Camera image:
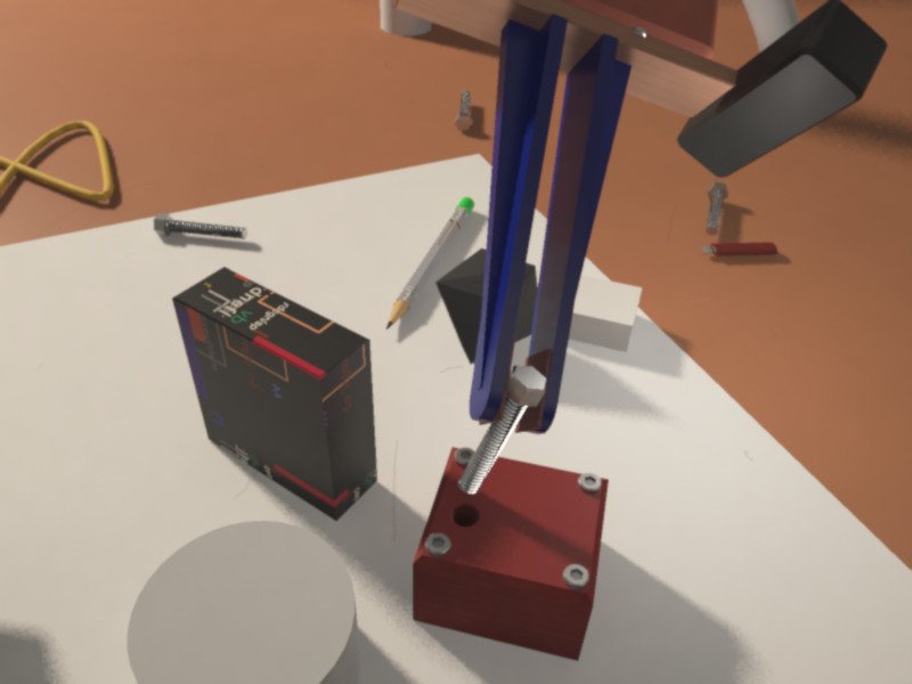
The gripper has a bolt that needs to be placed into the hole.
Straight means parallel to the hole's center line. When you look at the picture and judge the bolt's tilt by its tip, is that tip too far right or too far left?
The tip is too far left.
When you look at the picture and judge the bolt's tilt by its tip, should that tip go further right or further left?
The tip should go further right.
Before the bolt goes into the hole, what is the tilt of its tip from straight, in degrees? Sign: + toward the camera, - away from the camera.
+4°
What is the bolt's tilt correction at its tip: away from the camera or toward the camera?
The tip needs 4° away from the camera.
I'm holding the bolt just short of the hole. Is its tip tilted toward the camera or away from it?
Toward the camera.
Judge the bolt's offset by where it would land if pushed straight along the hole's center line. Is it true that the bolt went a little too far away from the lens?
Yes
